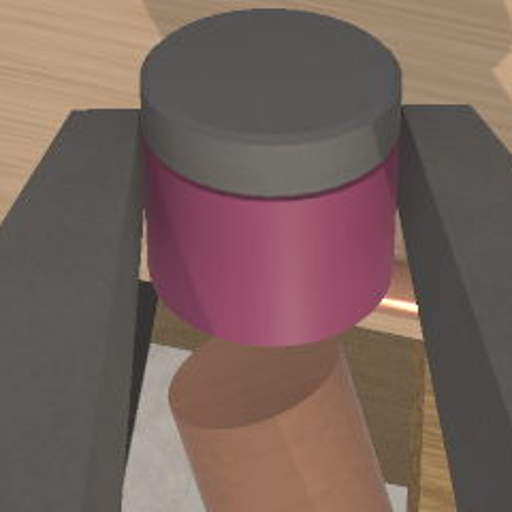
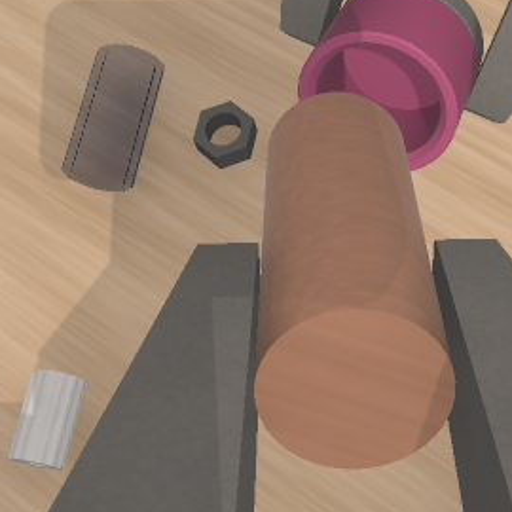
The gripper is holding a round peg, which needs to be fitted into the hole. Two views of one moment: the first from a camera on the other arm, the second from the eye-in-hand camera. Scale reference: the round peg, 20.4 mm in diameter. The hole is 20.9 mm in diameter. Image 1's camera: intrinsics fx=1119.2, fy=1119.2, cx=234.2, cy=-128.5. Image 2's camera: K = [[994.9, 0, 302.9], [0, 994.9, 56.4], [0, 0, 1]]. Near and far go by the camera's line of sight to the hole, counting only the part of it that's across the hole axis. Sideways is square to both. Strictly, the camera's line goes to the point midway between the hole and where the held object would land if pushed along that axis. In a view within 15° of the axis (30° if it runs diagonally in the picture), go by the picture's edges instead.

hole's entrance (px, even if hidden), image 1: (270, 258)
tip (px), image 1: (253, 368)
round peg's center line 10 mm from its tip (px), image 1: (279, 446)
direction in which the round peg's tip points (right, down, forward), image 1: [-0.30, -0.95, -0.12]
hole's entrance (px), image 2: (375, 106)
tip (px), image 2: (336, 154)
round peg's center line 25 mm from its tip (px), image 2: (343, 249)
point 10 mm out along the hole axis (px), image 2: (357, 140)
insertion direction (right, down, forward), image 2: [0.33, -0.47, 0.82]
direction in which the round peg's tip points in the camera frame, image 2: [-0.01, -0.38, 0.92]
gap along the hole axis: 15.1 mm
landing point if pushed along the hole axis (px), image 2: (364, 102)
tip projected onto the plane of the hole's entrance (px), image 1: (253, 258)
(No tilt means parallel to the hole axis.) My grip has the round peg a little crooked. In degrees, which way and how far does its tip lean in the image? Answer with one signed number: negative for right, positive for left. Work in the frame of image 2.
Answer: 15°
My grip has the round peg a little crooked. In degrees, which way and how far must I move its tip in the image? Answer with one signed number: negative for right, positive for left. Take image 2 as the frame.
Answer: -15°
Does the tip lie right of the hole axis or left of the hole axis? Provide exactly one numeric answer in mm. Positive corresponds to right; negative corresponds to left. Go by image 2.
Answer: -1.8
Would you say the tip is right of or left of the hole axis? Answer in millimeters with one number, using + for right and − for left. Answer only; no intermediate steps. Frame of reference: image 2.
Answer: -1.8
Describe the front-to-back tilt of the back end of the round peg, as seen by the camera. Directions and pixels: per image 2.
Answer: Leaning toward the camera
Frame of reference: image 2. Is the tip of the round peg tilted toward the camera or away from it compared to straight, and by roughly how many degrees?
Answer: Away from the camera, 15°
